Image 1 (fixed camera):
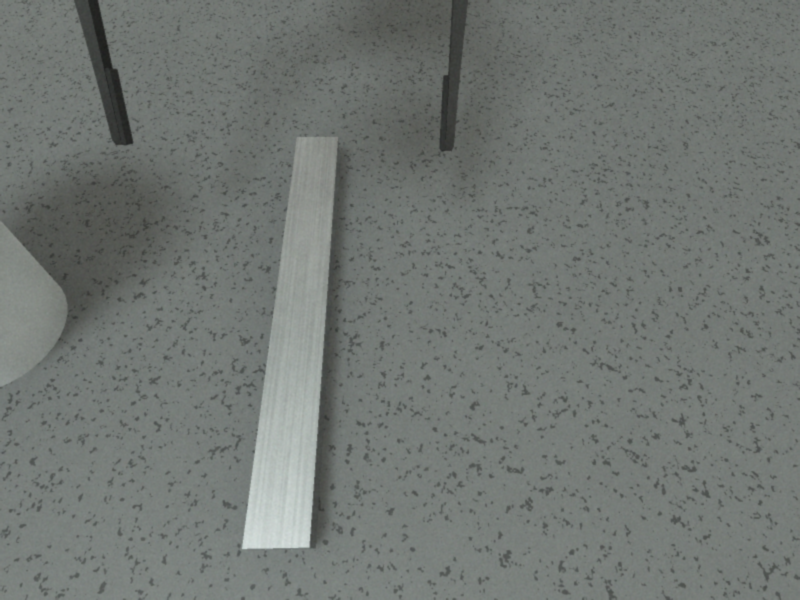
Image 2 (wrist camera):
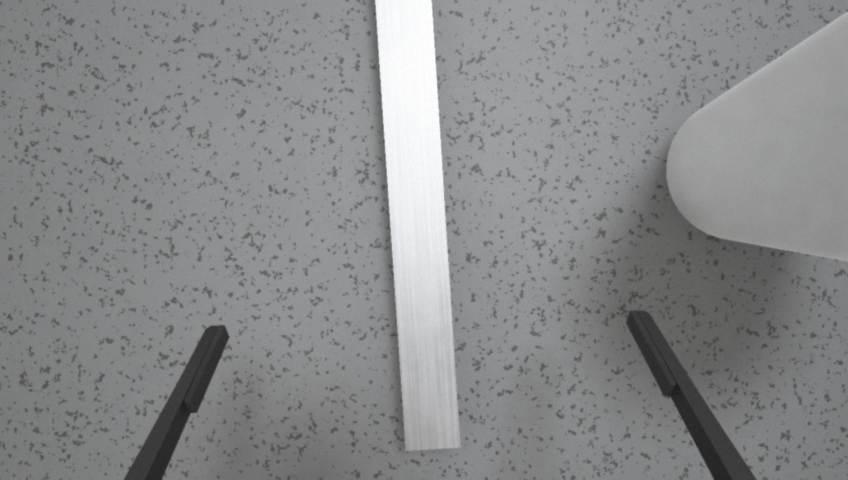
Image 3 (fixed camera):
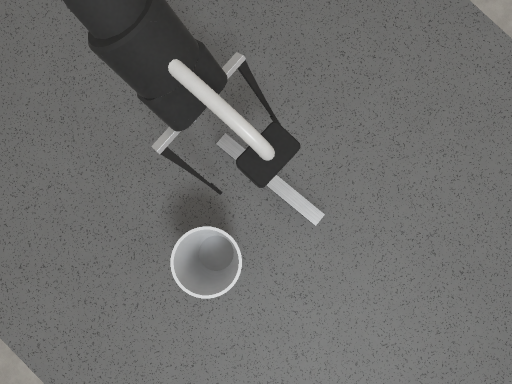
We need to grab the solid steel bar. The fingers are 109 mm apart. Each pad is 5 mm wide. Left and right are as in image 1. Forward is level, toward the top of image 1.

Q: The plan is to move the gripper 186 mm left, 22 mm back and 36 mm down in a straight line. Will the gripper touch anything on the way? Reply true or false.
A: true
